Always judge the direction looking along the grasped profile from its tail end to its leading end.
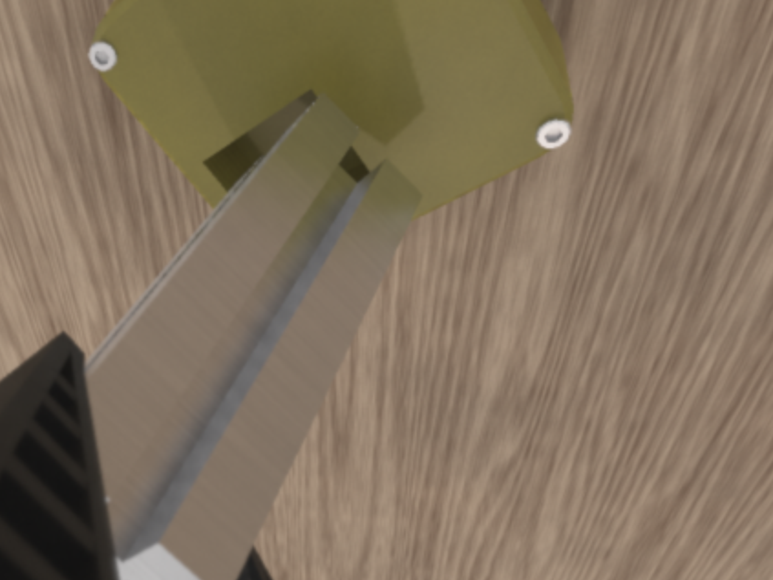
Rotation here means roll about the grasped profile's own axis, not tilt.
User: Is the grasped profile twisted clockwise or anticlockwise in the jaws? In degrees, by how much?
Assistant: anticlockwise, 14 degrees
